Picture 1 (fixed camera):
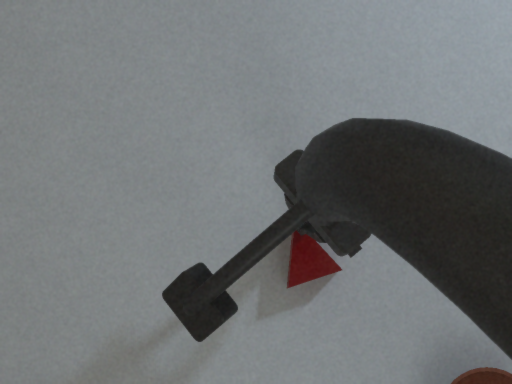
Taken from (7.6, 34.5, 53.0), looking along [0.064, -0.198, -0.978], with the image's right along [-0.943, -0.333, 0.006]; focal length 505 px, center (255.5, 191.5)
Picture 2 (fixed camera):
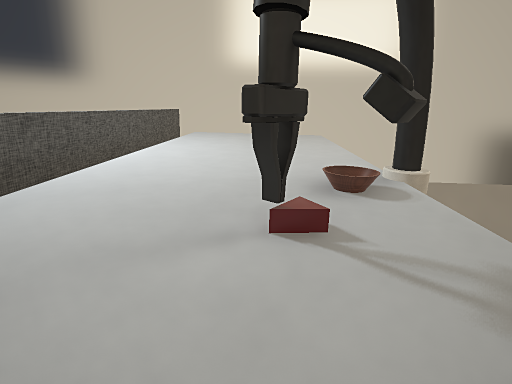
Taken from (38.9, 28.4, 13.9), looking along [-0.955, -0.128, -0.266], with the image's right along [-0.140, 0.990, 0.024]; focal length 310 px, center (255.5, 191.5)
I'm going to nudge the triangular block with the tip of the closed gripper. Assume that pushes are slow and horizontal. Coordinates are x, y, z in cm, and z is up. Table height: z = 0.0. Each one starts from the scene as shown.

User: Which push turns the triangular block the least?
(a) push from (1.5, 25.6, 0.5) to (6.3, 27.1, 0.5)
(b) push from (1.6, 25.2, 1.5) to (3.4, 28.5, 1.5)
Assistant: (b)

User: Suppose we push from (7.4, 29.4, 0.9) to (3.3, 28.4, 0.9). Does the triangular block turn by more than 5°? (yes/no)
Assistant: yes

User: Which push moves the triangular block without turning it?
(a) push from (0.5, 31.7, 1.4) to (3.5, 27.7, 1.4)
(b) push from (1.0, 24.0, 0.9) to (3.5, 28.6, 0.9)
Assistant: (b)
